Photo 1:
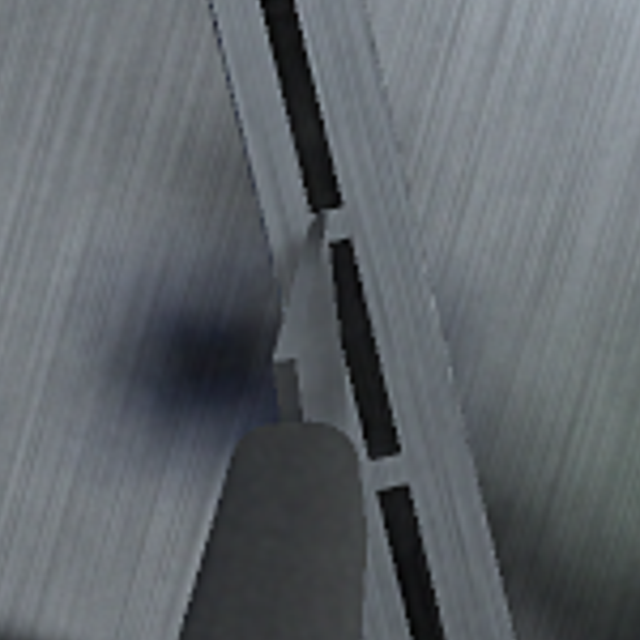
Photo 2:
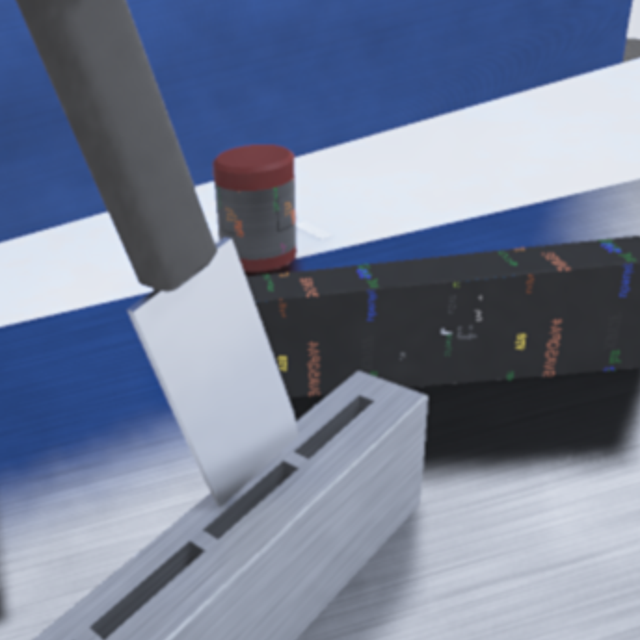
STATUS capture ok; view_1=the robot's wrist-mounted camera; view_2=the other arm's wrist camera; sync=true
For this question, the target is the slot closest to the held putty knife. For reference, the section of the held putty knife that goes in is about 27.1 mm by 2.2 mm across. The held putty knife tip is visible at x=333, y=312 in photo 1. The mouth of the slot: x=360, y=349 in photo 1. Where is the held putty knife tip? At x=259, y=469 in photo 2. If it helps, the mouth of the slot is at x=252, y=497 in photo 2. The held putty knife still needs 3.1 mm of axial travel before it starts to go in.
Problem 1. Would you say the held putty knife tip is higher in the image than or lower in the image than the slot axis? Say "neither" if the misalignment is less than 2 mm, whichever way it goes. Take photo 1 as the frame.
higher
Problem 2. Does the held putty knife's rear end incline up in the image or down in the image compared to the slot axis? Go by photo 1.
down
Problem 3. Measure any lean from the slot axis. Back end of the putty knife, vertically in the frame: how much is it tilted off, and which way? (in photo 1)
13°, down
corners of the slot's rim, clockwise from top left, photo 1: x=317, y=244, x=350, y=237, x=402, y=453, x=369, y=461
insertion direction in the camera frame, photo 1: [0.00, -0.05, 1.00]
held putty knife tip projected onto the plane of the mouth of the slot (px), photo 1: x=332, y=310
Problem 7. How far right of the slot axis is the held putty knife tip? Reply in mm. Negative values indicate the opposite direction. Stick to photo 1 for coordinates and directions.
-4
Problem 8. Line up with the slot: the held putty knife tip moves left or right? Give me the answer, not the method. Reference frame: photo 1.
right
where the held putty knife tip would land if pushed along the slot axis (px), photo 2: x=260, y=479
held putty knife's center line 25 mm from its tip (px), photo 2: x=227, y=388
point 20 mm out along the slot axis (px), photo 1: x=369, y=368
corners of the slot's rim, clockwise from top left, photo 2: x=202, y=529, x=283, y=460, x=299, y=468, x=218, y=539
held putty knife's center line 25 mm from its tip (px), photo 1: x=321, y=380
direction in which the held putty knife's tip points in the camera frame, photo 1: [0.08, -0.27, 0.96]
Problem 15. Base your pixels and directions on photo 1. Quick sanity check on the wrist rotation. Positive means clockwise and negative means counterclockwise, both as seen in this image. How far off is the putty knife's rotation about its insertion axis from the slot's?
7°
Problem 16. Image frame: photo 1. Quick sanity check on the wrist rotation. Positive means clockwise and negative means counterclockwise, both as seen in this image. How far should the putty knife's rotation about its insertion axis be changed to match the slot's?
-7°
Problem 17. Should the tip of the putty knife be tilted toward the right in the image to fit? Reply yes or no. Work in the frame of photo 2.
no
